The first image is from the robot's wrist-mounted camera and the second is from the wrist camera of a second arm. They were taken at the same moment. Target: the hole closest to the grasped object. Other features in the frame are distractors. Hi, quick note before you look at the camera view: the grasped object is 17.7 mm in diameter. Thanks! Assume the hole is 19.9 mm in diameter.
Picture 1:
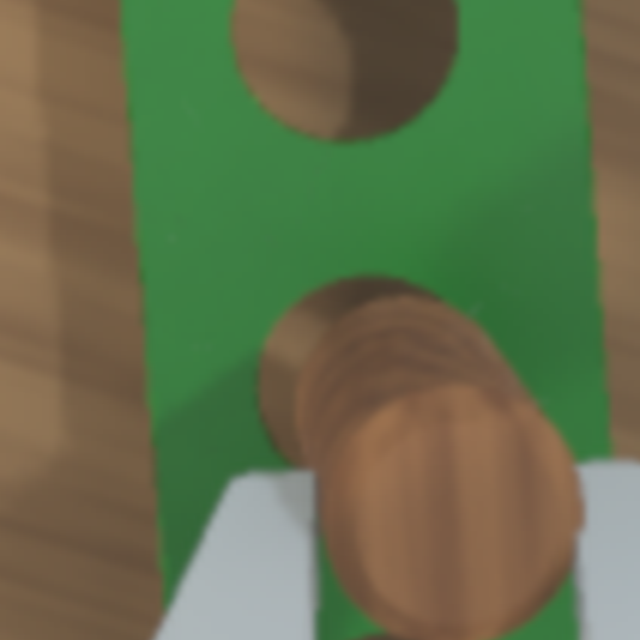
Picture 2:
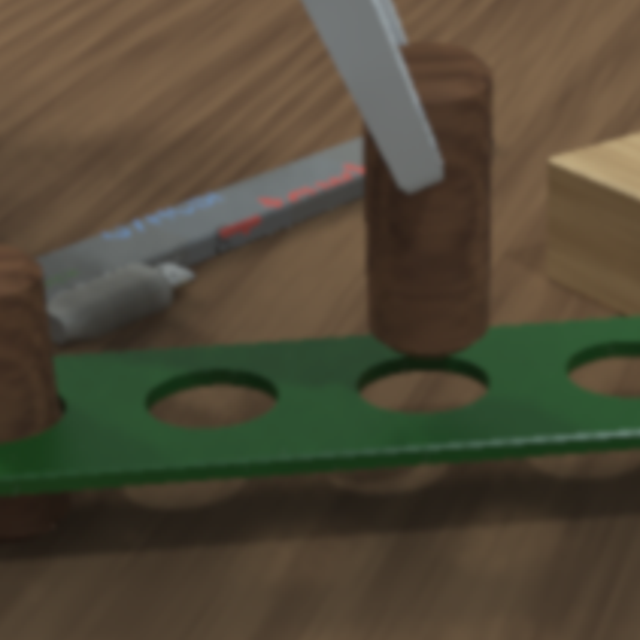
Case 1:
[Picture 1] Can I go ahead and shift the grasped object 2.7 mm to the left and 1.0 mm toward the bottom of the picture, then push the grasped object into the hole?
Not yet. Swing the grasped object's back end 5.9° to the left, pivoting on its tip. Then make that move, and guide it straight in.
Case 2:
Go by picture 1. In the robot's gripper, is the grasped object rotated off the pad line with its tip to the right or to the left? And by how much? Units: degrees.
5.9° left
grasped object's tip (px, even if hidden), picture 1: (400, 399)
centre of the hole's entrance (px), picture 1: (370, 388)
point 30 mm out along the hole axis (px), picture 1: (361, 471)
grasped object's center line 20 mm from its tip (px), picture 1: (425, 452)
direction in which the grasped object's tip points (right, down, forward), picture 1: [-0.13, -0.02, 0.99]
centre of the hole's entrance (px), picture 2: (423, 383)
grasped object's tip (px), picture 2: (428, 334)
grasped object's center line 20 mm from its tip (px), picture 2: (427, 208)
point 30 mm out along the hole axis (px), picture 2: (418, 189)
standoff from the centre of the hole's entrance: 9.1 mm
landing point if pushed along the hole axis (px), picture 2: (430, 390)
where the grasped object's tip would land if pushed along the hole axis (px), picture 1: (402, 377)
